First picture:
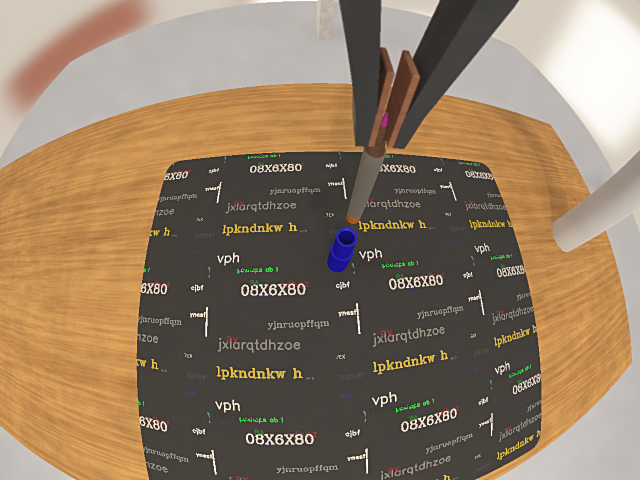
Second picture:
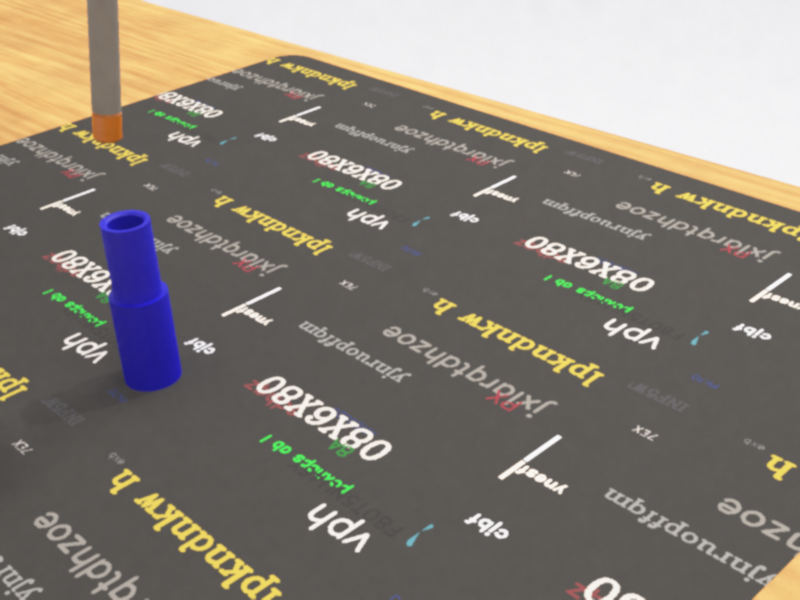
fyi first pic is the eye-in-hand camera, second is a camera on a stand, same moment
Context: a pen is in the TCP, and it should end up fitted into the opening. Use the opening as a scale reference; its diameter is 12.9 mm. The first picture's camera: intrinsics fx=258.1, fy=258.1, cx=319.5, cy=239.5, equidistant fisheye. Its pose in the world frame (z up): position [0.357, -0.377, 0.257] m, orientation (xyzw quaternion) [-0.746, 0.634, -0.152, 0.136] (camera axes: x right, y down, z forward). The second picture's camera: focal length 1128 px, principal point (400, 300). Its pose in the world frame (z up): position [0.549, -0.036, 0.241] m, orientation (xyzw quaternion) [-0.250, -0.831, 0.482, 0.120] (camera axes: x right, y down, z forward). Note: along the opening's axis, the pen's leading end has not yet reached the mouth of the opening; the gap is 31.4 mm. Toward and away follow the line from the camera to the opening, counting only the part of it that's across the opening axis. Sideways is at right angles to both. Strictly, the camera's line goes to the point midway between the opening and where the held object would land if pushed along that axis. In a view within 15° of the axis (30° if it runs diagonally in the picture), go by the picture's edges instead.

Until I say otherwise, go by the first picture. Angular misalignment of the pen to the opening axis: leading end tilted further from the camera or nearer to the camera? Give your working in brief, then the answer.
If it were straight, the pen would be seen about 30° from end-on
It's seen about 22° from end-on
Its rear end leans 30 - 22 = 8° nearer to the camera, so its leading end points further from the camera
=> Further

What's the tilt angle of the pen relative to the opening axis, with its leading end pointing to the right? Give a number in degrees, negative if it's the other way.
0
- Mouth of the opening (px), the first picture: (346, 236)
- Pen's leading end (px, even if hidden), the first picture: (353, 217)
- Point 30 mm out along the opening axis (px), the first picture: (353, 219)
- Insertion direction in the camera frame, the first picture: [-0.05, 0.40, 0.92]
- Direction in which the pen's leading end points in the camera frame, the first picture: [0.00, 0.28, 0.96]
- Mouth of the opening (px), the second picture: (124, 221)
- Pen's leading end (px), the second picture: (107, 139)
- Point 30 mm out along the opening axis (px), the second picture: (110, 142)
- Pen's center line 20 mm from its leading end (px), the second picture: (105, 82)
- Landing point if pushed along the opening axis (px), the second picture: (122, 222)
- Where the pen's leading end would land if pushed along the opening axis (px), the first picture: (346, 235)

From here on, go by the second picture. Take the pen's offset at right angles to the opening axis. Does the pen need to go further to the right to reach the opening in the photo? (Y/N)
Y

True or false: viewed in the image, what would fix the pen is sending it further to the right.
True
